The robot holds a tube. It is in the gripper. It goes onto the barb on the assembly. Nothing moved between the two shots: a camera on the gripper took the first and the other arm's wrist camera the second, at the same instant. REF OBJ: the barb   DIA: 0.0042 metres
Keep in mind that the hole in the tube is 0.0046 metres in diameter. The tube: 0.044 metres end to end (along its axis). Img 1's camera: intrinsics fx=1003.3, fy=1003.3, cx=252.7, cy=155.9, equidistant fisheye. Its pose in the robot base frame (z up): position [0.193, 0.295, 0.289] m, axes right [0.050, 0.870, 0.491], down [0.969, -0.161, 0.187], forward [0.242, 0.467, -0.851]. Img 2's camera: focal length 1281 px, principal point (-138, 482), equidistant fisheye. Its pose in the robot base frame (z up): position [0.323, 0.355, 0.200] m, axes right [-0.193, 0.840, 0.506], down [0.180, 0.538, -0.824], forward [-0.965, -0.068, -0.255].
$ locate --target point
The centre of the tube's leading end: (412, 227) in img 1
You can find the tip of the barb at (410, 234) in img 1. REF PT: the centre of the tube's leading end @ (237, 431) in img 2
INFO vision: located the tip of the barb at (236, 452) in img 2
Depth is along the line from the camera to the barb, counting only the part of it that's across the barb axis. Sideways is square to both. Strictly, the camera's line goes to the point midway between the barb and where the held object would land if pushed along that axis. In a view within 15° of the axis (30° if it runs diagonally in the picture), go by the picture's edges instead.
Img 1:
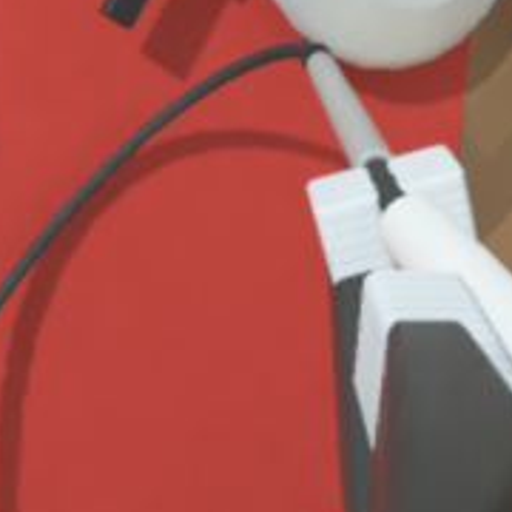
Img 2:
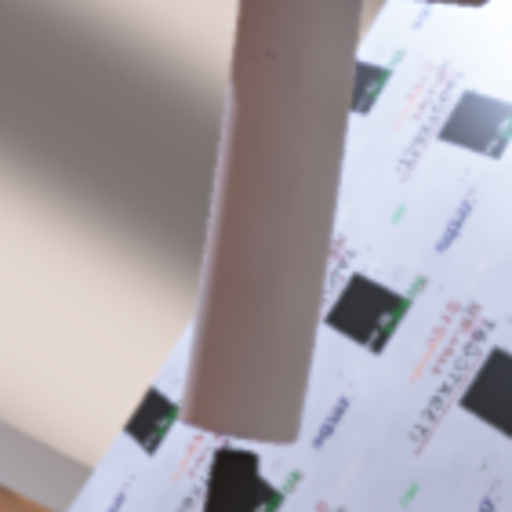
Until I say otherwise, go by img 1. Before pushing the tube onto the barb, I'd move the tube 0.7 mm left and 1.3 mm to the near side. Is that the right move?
No. That move goes the wrong way. Swing the tube's back end 5° left, pivoting on its leading end. Move the tube 0.7 mm left and 1.3 mm to the far side. Then slide it straight on.
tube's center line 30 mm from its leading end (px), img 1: (490, 315)
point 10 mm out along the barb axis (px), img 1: (426, 264)
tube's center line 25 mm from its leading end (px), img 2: (291, 83)
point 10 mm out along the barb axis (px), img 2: (251, 310)
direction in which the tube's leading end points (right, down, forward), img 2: [-0.13, 0.97, 0.20]
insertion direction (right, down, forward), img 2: [-0.05, 0.97, 0.23]
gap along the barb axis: 1.2 mm
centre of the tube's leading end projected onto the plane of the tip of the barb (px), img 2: (235, 448)
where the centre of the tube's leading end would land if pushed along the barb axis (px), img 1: (411, 224)
